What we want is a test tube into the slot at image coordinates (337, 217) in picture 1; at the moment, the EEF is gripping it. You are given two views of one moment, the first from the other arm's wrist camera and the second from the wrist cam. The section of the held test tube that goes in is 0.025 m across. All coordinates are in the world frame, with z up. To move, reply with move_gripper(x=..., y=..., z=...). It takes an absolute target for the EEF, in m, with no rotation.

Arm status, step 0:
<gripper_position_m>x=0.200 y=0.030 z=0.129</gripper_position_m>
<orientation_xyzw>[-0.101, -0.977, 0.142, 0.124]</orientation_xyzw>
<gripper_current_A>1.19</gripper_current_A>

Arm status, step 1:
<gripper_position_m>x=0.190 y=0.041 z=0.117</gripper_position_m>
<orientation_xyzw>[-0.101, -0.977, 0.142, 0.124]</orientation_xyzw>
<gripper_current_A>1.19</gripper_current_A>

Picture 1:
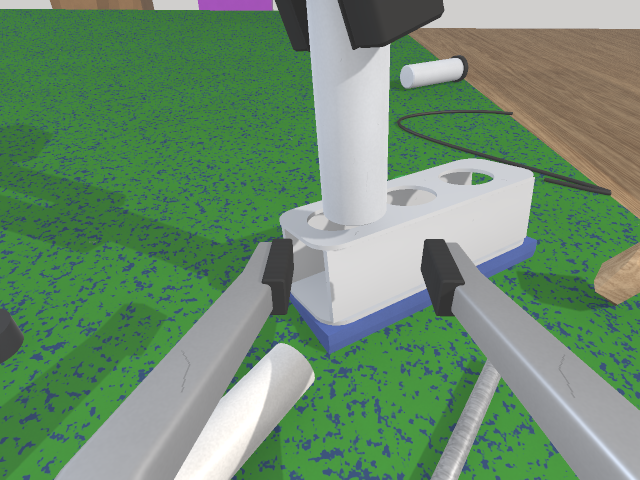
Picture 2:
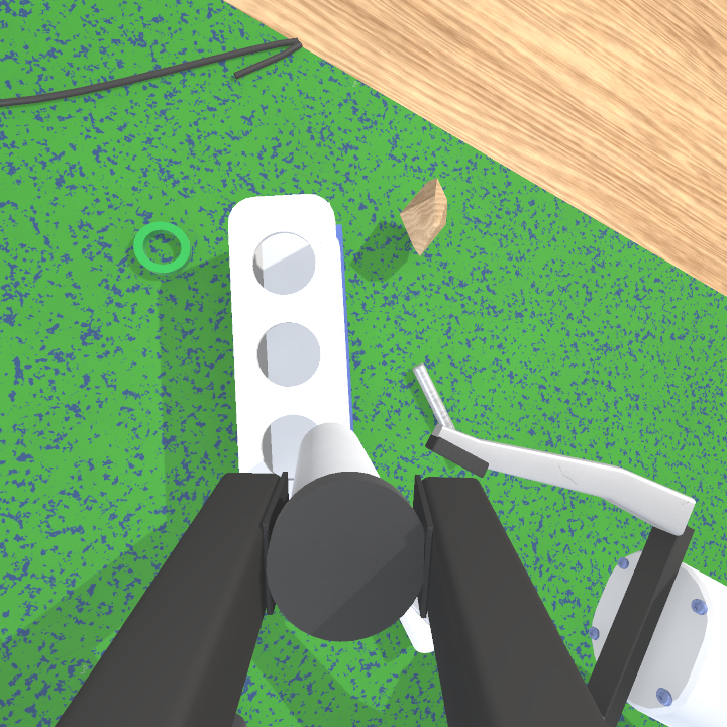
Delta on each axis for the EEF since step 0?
x=-0.010 y=0.011 z=-0.012
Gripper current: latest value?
1.19 A
